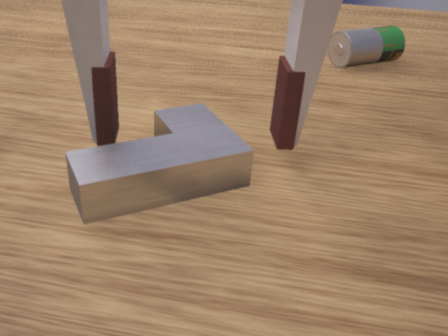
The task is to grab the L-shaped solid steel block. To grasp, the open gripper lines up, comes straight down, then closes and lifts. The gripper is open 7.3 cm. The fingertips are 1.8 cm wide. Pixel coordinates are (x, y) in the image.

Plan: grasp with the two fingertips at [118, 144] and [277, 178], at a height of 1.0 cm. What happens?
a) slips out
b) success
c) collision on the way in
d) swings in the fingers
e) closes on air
b
